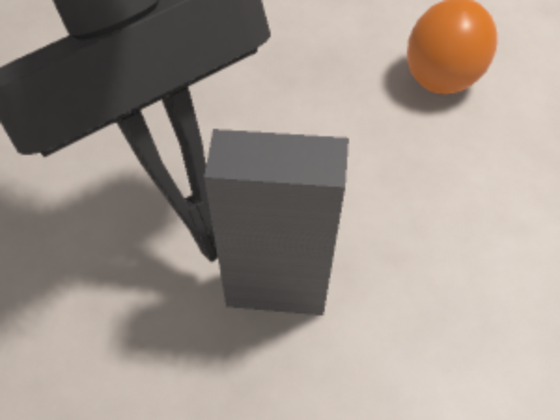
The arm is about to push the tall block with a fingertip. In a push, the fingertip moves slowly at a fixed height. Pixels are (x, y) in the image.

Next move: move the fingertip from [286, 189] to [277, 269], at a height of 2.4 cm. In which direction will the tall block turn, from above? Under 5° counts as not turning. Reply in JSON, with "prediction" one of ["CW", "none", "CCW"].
{"prediction": "none"}
